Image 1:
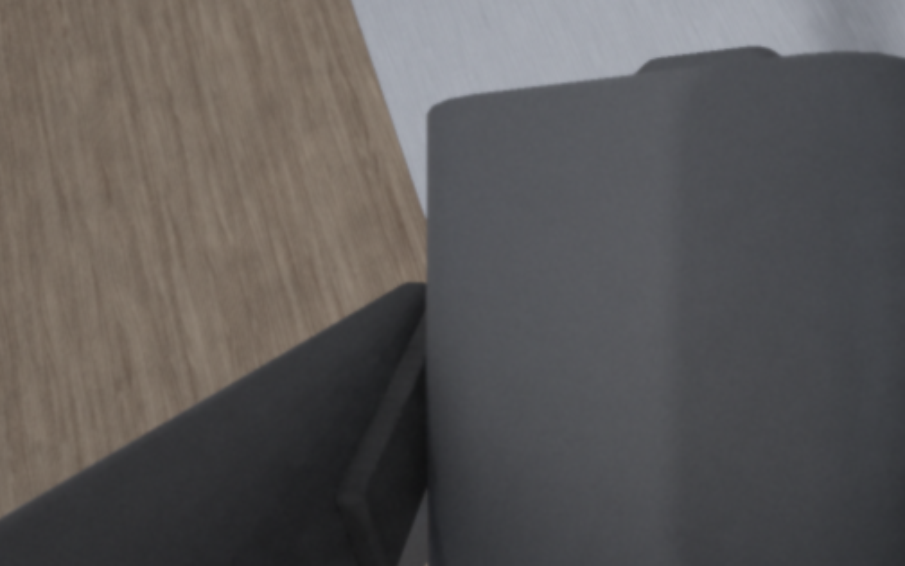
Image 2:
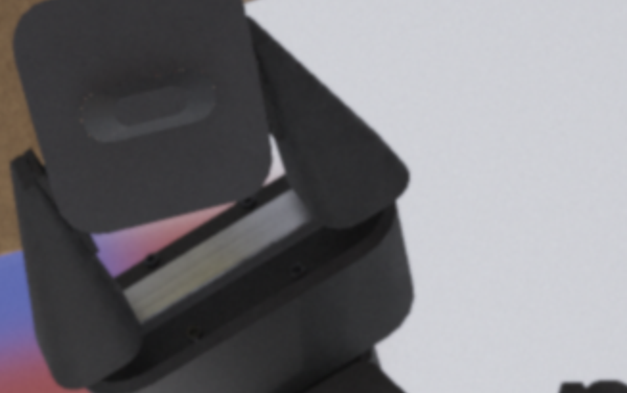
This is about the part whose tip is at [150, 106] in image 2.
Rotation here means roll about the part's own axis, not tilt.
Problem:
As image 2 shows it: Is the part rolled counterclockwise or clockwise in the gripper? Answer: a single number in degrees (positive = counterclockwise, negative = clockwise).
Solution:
-17
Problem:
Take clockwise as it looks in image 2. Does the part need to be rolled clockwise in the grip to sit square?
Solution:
no
